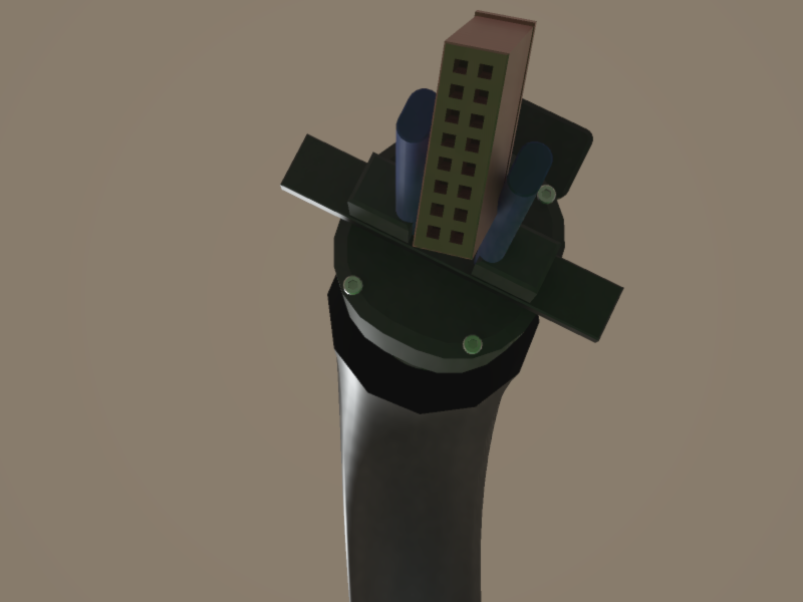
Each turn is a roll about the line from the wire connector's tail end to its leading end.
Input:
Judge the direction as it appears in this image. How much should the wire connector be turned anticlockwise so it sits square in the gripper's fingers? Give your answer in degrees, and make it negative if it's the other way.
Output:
-14
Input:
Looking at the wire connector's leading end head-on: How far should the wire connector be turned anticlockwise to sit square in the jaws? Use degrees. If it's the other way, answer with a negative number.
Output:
-14
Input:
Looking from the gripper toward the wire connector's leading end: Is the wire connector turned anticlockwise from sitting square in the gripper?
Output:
no
